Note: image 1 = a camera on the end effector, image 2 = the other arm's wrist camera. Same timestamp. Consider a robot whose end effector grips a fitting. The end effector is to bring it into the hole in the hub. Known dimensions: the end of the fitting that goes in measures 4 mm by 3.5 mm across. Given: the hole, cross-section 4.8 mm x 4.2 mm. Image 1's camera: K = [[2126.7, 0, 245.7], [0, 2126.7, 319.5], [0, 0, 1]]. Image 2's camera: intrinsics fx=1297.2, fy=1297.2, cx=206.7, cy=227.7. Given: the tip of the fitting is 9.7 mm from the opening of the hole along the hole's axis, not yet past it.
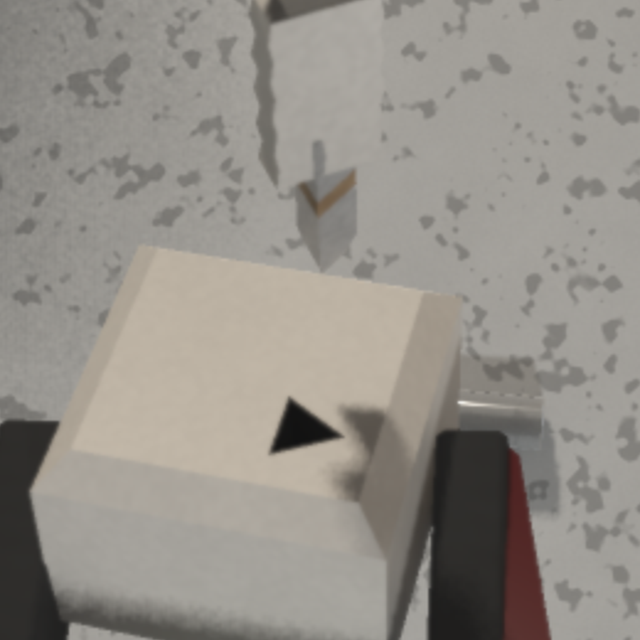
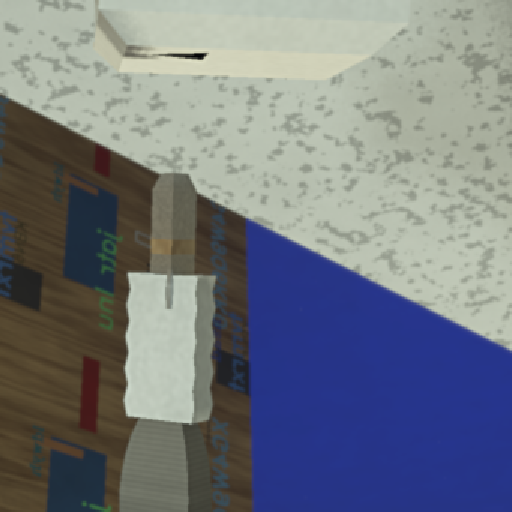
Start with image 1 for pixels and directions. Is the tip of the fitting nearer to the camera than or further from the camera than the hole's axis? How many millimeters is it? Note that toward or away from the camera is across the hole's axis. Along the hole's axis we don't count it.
6 mm further

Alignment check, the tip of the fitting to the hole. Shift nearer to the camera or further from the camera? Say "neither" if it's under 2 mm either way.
nearer

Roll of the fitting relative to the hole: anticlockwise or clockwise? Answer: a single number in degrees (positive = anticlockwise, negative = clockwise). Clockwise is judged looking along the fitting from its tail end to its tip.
36.6

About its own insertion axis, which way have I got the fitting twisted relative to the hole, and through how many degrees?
Counterclockwise, through 36.6 degrees.

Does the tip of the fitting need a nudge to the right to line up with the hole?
no

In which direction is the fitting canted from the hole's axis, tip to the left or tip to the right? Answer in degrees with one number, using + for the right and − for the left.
0.0
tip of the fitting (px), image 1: (325, 258)
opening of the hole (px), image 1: (300, 429)
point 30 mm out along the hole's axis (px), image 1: (282, 89)
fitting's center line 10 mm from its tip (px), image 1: (321, 146)
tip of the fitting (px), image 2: (174, 173)
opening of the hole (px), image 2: (187, 55)
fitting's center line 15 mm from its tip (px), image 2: (169, 340)
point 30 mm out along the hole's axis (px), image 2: (177, 410)
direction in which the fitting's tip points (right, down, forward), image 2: [0.03, -1.00, -0.01]
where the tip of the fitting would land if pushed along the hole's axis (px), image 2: (177, 64)
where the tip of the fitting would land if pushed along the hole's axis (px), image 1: (329, 357)
